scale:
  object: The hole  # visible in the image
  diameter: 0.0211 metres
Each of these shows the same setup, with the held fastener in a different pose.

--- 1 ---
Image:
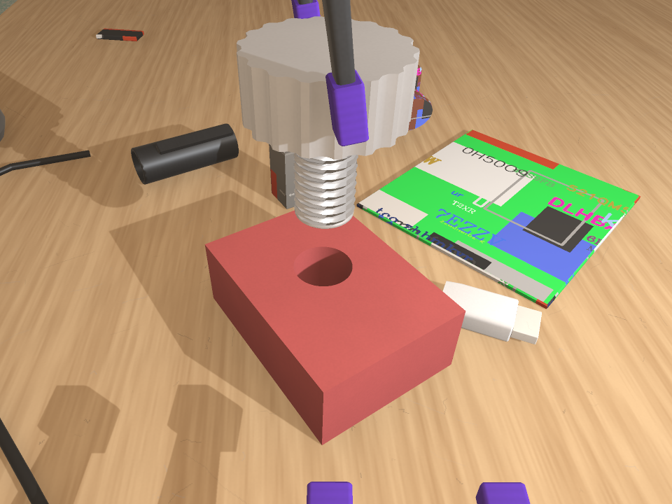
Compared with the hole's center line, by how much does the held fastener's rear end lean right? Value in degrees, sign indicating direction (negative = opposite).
0

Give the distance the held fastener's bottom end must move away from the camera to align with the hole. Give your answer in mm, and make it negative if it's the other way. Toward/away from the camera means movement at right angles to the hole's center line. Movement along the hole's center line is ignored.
0
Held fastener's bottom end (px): [324, 211]

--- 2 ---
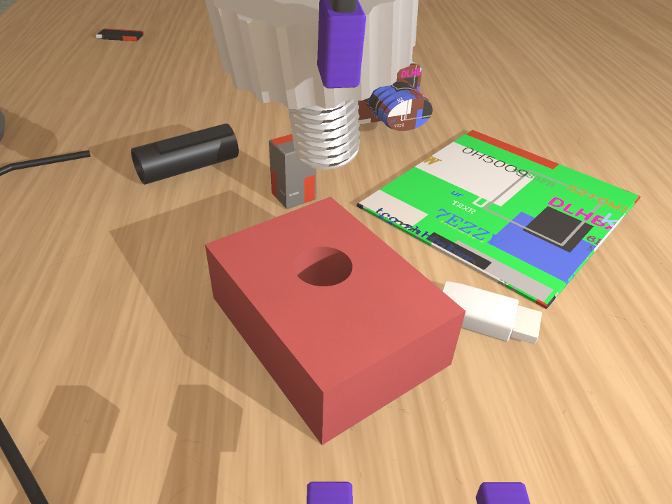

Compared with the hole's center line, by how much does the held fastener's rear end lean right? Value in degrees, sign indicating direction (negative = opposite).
-5

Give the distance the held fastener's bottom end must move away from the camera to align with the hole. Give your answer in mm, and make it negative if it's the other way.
0
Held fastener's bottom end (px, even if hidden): [327, 147]

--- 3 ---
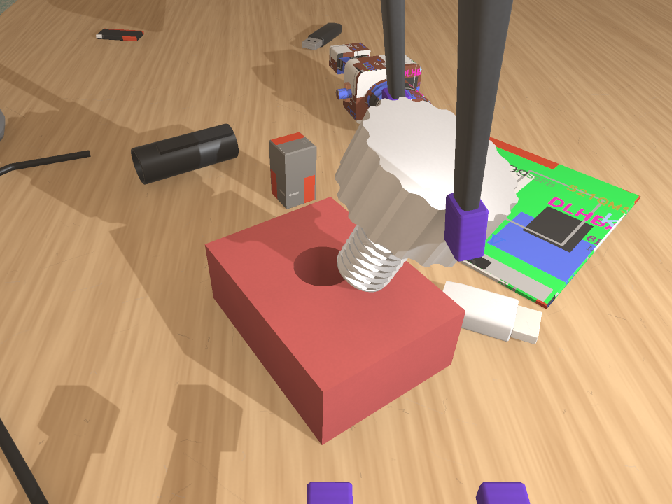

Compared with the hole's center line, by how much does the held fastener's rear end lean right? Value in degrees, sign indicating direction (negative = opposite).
21

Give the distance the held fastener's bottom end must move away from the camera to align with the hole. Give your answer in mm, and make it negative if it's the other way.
5
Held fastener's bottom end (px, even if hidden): [362, 269]

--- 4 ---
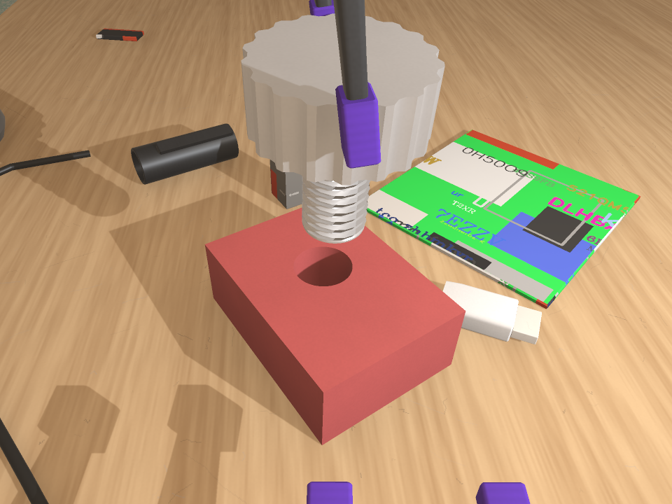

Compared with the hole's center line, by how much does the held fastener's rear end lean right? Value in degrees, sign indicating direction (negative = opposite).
1

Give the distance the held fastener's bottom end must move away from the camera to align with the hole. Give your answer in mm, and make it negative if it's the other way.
11
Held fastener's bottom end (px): [333, 222]

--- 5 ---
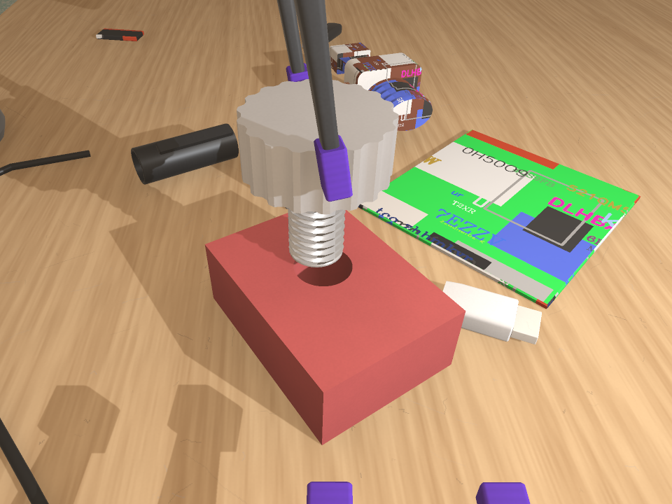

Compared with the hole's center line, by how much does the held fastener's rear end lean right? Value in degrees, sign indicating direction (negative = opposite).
0

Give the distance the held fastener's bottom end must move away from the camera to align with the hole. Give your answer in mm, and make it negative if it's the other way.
-6
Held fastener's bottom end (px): [316, 250]

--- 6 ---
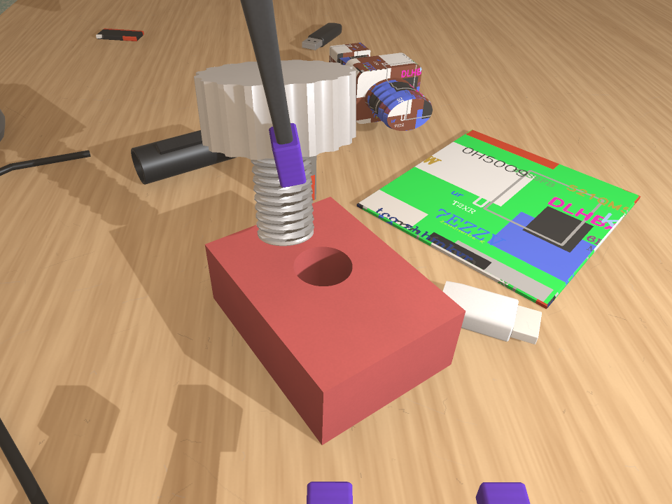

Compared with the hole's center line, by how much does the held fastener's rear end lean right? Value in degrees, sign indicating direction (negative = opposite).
-2

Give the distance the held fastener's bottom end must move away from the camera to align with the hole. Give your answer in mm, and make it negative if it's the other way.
-3
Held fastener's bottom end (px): [286, 234]

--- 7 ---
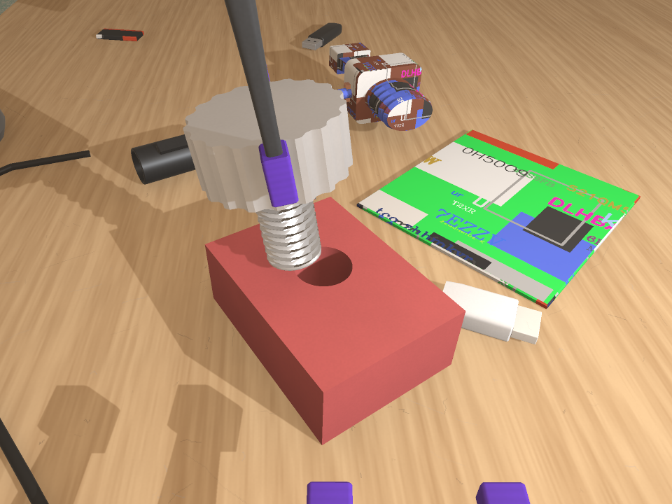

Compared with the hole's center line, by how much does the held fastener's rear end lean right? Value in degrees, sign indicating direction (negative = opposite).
-8

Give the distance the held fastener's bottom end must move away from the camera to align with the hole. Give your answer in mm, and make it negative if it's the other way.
-2
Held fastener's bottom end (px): [294, 254]

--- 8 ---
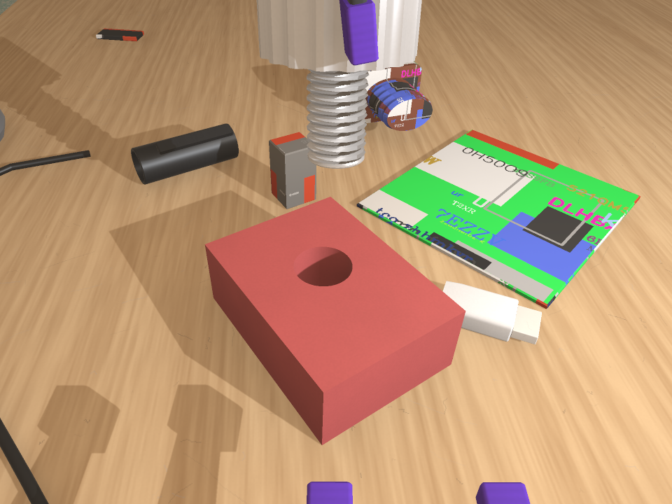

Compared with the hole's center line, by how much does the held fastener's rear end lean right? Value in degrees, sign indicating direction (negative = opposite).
-1

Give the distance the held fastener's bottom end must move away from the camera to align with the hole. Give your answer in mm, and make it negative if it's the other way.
-17
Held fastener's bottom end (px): [336, 158]
